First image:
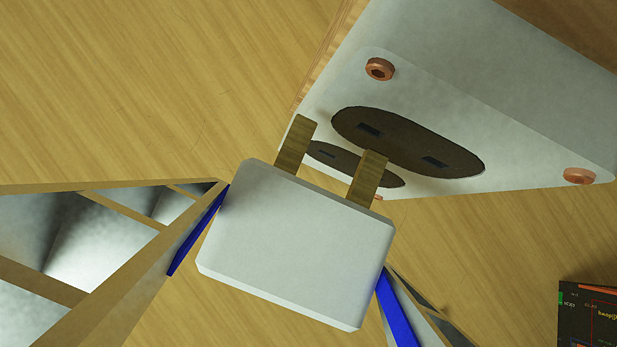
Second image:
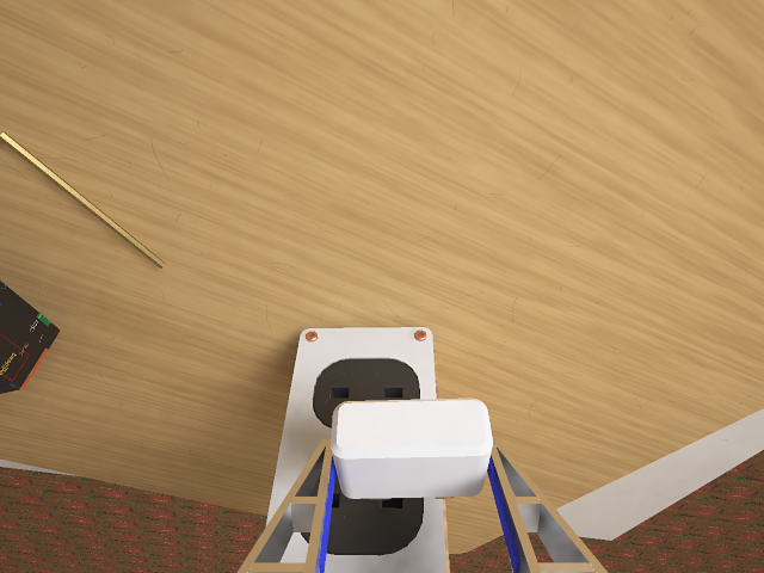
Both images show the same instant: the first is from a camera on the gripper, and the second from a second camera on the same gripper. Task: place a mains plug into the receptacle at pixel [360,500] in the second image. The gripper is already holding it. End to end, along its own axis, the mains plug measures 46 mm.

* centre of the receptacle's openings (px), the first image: (403, 147)
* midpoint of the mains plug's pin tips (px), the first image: (342, 136)
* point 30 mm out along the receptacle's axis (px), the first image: (366, 244)
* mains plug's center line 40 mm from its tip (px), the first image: (285, 273)
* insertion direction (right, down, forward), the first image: [0.39, -0.90, 0.19]
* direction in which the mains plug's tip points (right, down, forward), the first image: [0.39, -0.90, 0.19]
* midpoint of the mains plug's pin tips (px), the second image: (411, 494)
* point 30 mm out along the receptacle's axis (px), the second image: (352, 460)
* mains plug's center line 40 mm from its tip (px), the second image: (410, 435)
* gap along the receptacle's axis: 5 mm
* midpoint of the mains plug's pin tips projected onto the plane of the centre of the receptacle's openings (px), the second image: (411, 500)
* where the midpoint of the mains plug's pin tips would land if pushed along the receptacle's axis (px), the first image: (349, 120)
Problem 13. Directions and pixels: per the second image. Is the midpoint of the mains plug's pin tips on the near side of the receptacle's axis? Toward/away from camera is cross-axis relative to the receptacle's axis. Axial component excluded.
yes
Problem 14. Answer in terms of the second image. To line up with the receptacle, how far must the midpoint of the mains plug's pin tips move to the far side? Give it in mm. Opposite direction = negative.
2
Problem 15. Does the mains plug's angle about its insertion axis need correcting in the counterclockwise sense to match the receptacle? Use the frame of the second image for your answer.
No.
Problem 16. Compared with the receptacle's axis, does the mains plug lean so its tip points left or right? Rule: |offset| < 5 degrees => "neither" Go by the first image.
neither
